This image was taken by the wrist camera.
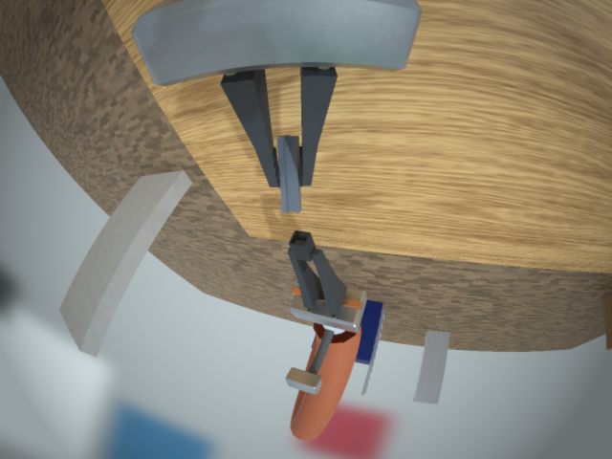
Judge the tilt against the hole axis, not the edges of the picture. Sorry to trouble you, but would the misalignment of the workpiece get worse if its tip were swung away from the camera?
No
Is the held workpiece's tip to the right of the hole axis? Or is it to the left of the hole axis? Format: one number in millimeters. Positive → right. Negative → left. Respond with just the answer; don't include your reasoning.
+3.4
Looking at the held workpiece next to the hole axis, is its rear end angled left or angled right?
right
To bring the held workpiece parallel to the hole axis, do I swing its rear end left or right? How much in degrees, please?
16° left
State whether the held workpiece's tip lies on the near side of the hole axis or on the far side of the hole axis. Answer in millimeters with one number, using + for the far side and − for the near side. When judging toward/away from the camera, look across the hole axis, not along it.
+4.4
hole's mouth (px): (299, 238)
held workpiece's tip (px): (293, 211)
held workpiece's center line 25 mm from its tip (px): (291, 181)
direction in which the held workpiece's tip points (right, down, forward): [0.02, 0.86, 0.51]
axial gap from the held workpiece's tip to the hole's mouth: 28.2 mm
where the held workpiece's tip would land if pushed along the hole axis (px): (301, 233)
